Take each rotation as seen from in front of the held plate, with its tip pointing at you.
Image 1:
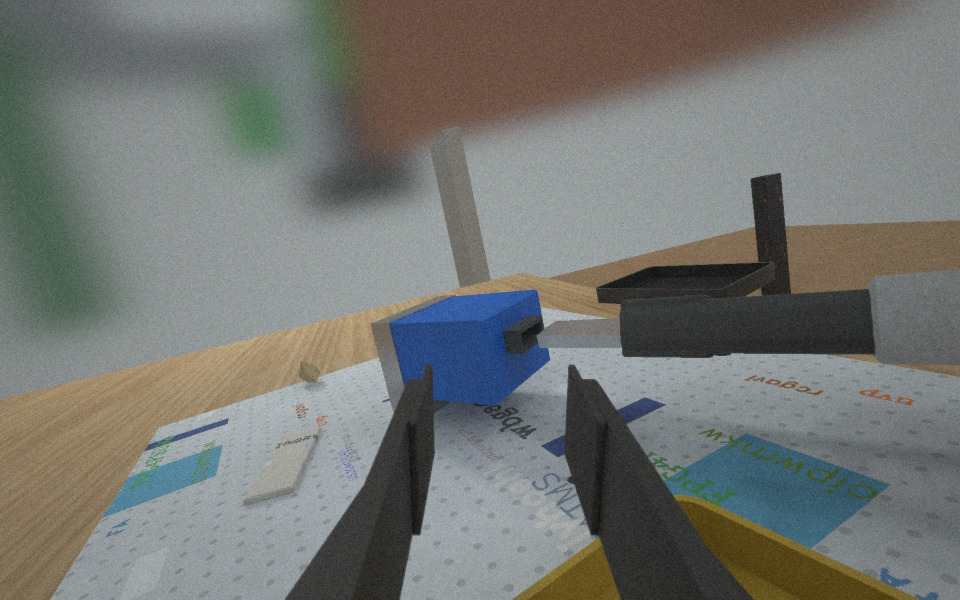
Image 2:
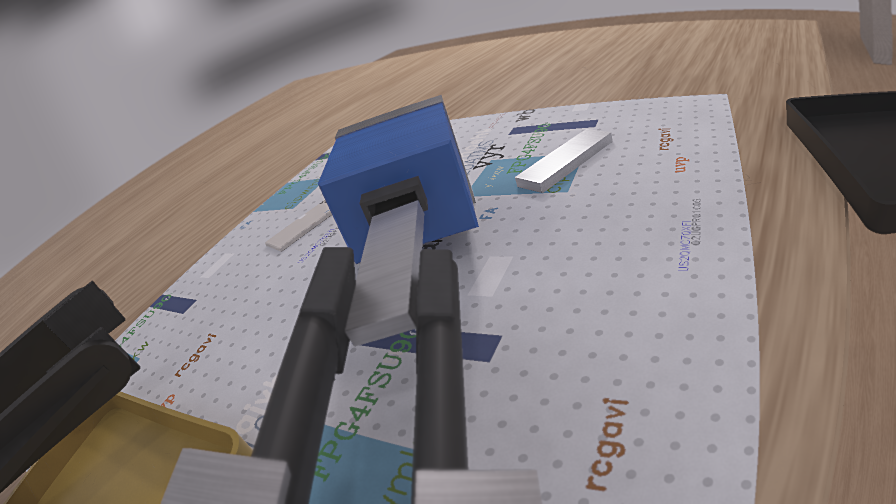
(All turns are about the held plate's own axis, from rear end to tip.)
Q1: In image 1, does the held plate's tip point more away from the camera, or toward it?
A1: away
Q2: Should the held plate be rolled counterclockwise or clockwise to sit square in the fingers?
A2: counterclockwise
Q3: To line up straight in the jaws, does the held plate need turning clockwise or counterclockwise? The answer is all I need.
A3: counterclockwise
